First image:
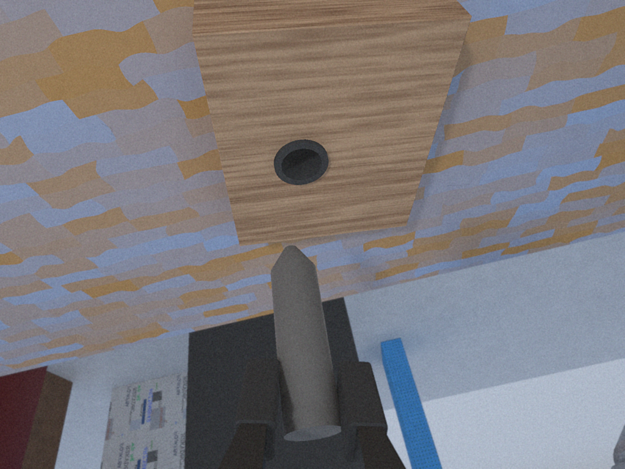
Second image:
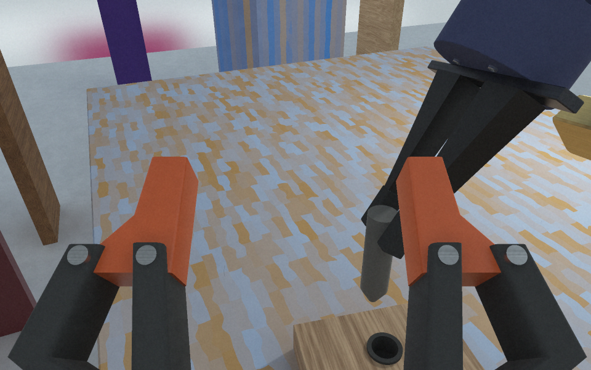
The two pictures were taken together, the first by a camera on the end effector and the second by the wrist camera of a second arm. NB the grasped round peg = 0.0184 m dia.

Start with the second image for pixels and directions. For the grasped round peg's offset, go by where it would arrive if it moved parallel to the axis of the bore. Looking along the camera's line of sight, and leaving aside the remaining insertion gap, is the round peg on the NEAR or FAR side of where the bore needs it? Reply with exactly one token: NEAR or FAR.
FAR

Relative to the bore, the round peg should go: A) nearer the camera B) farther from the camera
A

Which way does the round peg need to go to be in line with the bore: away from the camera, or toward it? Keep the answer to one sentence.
It needs to go toward the camera.

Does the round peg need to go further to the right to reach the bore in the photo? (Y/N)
Y
